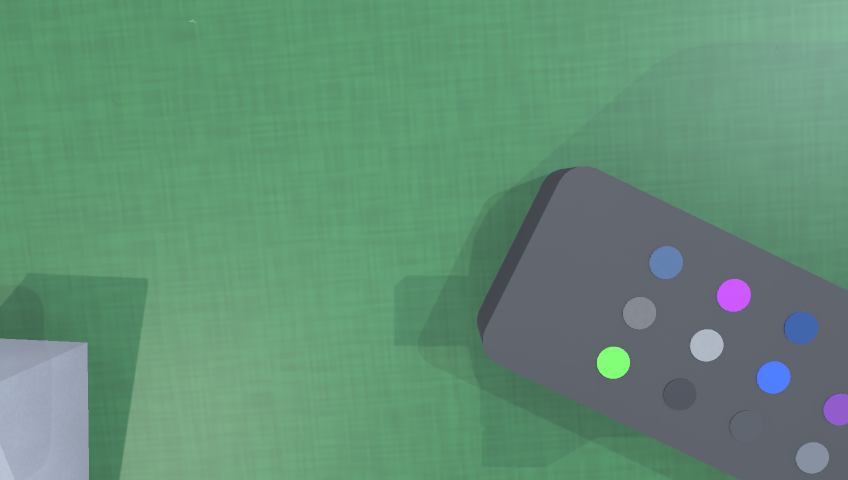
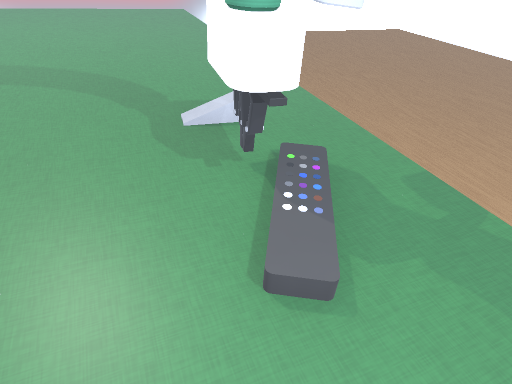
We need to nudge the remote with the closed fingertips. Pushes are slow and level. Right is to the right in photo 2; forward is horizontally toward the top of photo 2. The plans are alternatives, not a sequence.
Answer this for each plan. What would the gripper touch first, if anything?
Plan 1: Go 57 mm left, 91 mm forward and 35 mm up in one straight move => Nothing
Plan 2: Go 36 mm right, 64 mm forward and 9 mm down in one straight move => Nothing
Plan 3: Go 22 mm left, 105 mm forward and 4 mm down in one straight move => The solid steel wedge
